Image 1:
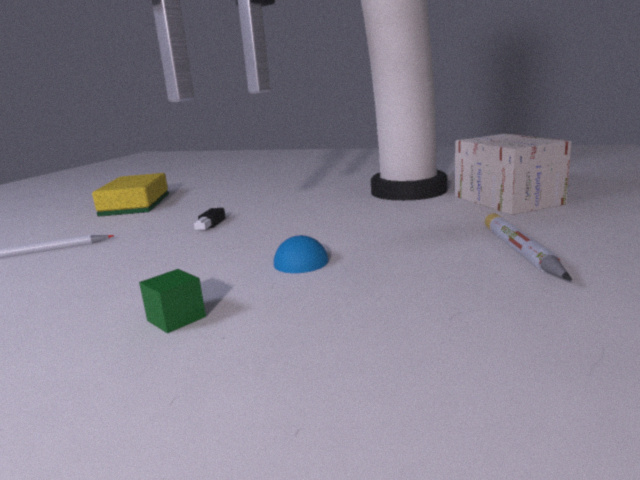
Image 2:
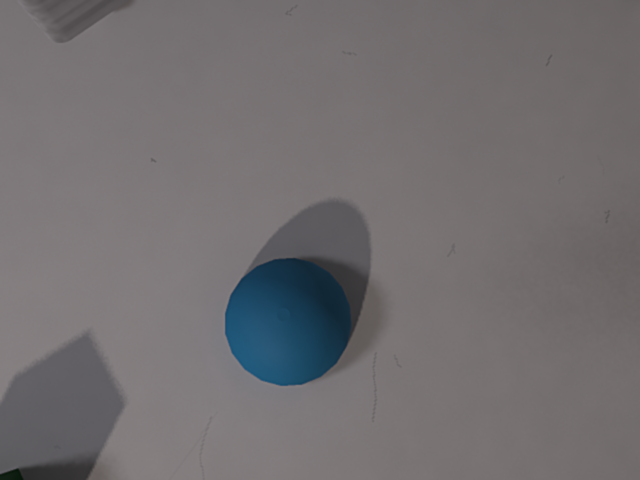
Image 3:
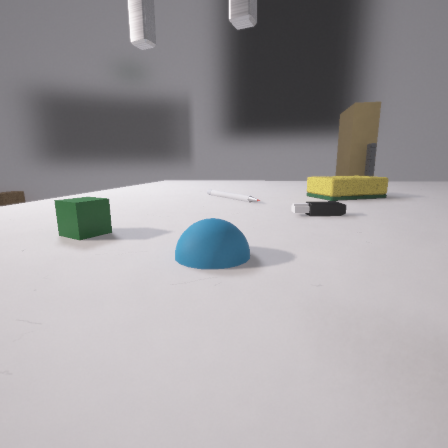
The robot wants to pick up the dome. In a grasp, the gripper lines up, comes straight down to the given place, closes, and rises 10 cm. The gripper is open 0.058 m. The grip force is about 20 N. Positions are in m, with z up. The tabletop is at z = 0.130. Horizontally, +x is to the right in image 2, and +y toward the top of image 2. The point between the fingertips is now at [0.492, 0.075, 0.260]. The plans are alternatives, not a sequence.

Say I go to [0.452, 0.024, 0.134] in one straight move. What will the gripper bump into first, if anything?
The plastic cube

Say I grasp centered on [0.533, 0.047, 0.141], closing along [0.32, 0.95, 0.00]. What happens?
A finger hits the dome on the way in.
